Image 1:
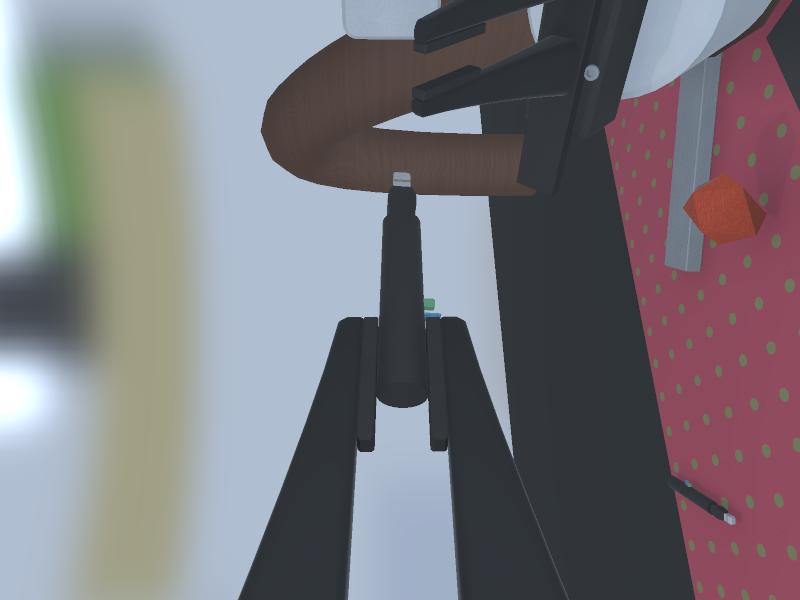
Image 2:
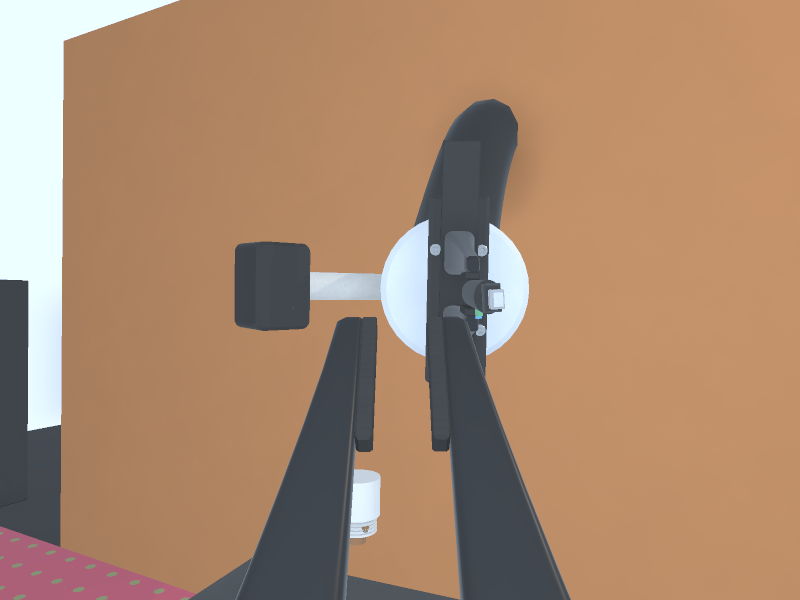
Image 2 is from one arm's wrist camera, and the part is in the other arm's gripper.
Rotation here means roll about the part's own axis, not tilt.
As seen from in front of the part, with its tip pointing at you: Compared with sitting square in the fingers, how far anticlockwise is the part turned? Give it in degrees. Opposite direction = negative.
4.7

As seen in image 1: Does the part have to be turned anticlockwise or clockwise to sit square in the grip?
anticlockwise
